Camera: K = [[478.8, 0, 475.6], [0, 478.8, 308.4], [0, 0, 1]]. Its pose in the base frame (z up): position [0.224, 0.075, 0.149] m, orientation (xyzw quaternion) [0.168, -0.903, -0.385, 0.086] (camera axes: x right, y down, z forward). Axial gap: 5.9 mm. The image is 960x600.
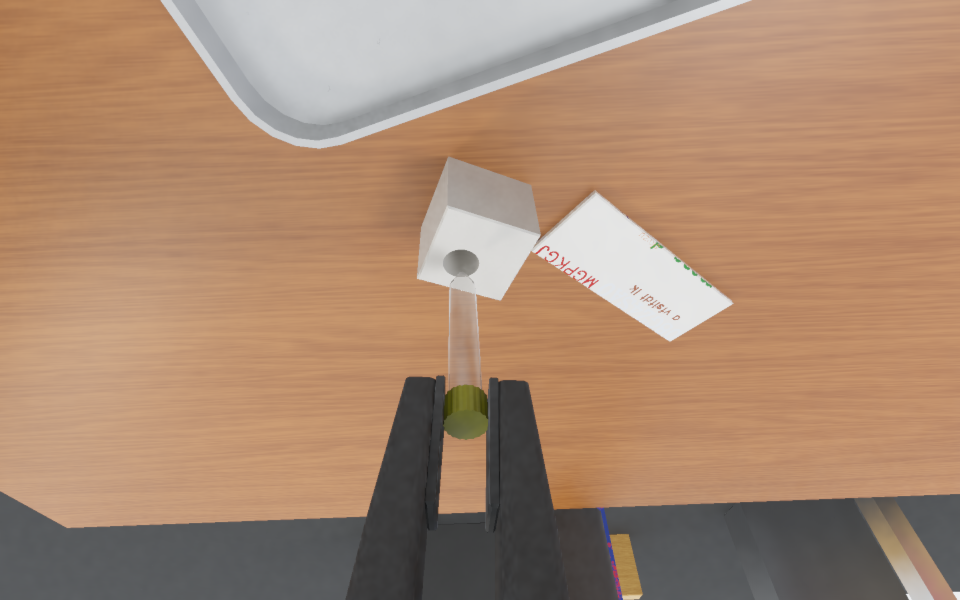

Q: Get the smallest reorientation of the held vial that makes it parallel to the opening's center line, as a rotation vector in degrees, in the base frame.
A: [-9, -3, 0]
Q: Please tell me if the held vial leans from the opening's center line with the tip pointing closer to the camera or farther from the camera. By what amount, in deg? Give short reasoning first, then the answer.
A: If it were straight, the held vial would be seen about 42° from end-on
It's seen about 33° from end-on
Its back end leans 42 - 33 = 9° closer to the camera, so its tip points farther from the camera
Final answer: 9° farther
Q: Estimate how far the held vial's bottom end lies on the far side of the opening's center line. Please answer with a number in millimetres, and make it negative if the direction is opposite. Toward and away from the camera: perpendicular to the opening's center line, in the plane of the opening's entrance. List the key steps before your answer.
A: Tip at (462, 274), opening at (461, 263)
Gap along the axis ≈ 5.9 mm
Pushed straight in, it lands at (461, 262)
Its miss has a component of 1.5 px closer to the camera
Scale that way ≈ 2.31 px/mm
Offset = 1.5 / 2.31 = 0.6 mm
Final answer: -0.6
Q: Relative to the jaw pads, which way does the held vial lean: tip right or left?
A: left
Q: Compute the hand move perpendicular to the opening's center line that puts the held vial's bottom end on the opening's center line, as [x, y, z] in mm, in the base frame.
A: [0.1, 0.7, 0.0]
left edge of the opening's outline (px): (442, 263)
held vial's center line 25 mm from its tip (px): (463, 323)
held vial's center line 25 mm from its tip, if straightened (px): (462, 333)
